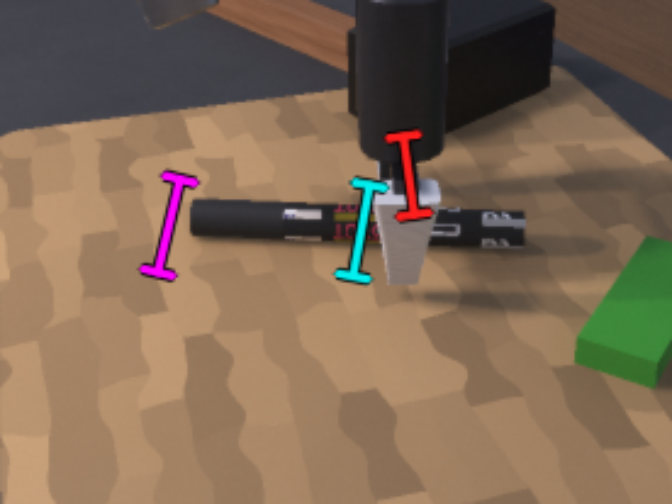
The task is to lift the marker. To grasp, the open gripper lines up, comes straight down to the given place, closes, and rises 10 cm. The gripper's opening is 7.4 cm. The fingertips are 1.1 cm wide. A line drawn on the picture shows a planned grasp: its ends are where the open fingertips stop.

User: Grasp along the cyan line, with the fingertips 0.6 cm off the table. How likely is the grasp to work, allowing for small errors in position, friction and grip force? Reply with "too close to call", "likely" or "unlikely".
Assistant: likely
